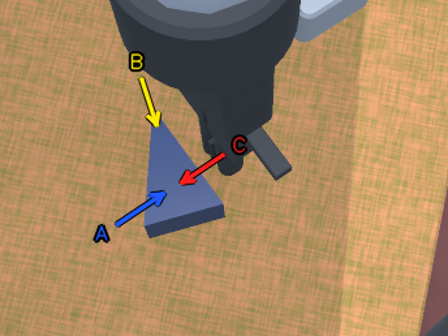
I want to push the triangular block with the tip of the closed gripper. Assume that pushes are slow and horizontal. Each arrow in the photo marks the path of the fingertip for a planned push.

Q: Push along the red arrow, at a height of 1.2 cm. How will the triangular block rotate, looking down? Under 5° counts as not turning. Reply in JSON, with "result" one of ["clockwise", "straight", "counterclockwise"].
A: {"result": "straight"}

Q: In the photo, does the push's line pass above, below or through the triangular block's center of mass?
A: Through it

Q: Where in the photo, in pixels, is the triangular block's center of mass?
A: [175, 185]

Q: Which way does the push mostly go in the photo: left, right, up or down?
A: left
